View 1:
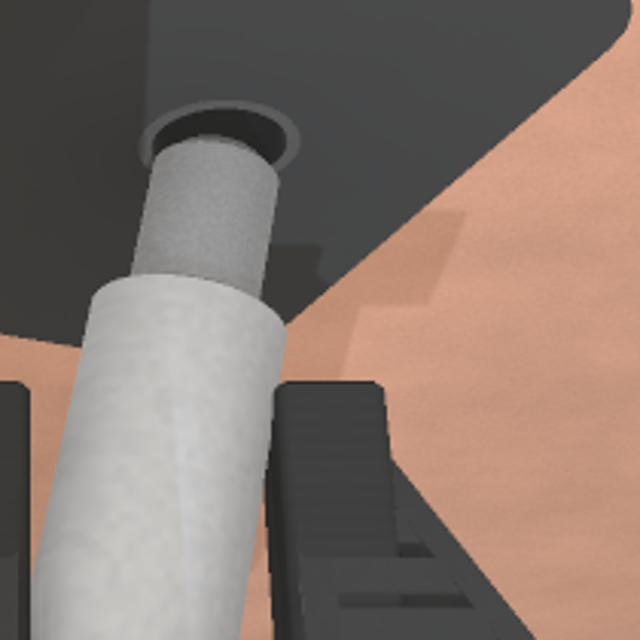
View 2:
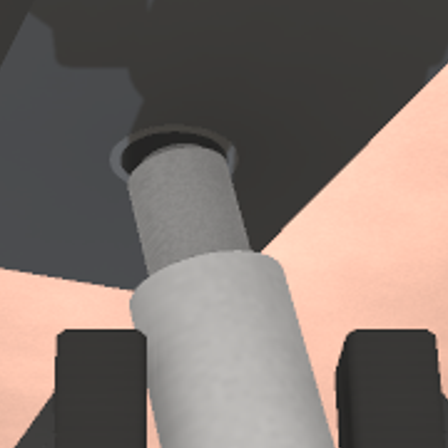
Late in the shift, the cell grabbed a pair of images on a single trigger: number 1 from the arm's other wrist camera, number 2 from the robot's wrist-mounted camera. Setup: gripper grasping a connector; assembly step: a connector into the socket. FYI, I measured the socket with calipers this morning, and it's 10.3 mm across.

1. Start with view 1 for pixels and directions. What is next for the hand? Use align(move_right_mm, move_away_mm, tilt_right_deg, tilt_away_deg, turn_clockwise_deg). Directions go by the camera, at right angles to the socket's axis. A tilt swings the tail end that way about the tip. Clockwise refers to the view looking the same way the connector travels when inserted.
align(0.1, -0.7, 12, 0, 0)
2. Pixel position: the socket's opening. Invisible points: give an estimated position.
(219, 145)
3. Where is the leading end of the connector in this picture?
(218, 159)
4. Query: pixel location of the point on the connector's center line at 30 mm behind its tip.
(149, 529)
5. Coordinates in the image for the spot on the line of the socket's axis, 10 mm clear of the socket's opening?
(225, 260)
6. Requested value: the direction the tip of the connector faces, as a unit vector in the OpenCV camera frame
[0.20, -0.87, 0.44]
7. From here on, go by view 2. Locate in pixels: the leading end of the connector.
(174, 163)
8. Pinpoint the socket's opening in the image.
(174, 160)
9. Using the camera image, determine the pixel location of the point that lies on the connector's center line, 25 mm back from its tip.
(235, 401)
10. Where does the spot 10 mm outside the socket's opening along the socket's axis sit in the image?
(174, 252)
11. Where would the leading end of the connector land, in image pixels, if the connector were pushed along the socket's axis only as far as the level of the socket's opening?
(174, 156)
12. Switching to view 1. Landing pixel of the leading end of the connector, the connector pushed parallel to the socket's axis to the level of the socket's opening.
(218, 150)
